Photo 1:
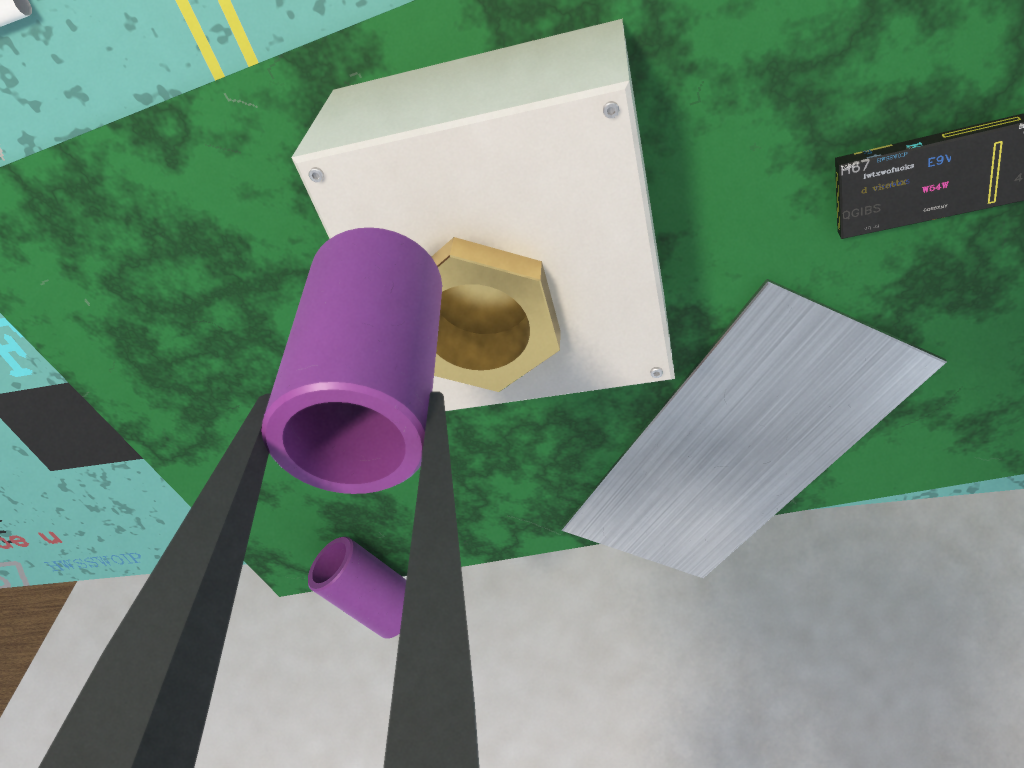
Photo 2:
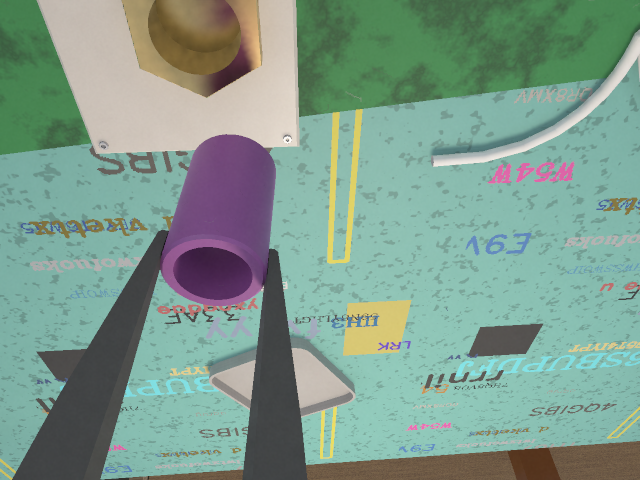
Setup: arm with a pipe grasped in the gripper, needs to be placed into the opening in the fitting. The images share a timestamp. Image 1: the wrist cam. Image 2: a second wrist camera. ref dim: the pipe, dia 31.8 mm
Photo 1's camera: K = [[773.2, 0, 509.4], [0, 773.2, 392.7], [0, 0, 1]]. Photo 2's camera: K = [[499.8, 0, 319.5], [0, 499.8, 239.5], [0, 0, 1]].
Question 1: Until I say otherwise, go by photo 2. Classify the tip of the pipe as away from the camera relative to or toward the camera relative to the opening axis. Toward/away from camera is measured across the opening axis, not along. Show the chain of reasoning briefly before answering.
Photo 2: tip at [233, 170], opening at [195, 32]
Photo 1: tip at [376, 284], opening at [476, 329]
Let g be the gap along the axis, d the offset away from photo 2's camera, and s the offset to the right in photo 2
s ≈ 20.1 mm
In photo 2 it looks 42.5 mm out along the axis: 0.42 g + 0.9 d - 0.11 s = 42.5
In photo 1 it looks -6.7 mm out along the axis: 0.62 g - 0.77 d + 0.13 s = -6.7
Solving: g = 29.6 mm, d = 35.9 mm
Final answer: Away

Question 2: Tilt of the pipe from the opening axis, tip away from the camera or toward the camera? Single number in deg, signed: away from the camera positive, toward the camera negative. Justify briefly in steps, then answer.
If it were straight, the pipe would be seen about 39° from end-on
It's seen about 37° from end-on
Its back end leans 39 - 37 = 2° toward the camera, so its tip points away from the camera
Final answer: 2

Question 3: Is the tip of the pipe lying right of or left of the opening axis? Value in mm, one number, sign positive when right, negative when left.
20.1

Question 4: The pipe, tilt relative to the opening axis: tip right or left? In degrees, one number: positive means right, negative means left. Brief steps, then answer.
Tip at [233, 170]
50 mm back along its center line: [214, 268]
If it were straight, that would be at [226, 272]
The difference has a component of 12.7 px left
At about 3.33 px/mm, that's 12.7 / 3.33 = 3.8 mm
Its back end leans asin(3.8 / 50) = 4° that way, so its tip points right
Final answer: 4

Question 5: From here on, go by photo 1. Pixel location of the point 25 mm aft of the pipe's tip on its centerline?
[363, 351]

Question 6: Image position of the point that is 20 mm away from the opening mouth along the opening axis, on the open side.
[468, 372]

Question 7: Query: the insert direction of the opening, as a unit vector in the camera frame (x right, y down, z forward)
[0.07, -0.67, 0.74]

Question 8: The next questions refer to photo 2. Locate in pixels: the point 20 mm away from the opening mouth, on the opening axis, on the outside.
[189, 59]

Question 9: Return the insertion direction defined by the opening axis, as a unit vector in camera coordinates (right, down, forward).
[-0.07, -0.72, 0.69]

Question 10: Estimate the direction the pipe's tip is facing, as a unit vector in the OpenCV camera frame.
[-0.01, -0.69, 0.72]

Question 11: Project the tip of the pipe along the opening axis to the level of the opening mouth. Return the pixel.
[237, 126]

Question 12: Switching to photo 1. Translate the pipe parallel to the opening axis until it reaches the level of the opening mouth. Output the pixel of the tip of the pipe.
[398, 221]

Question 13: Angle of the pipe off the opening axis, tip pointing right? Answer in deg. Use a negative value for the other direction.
-5

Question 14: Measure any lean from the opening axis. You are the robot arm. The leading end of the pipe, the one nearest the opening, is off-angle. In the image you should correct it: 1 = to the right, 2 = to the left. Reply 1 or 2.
1
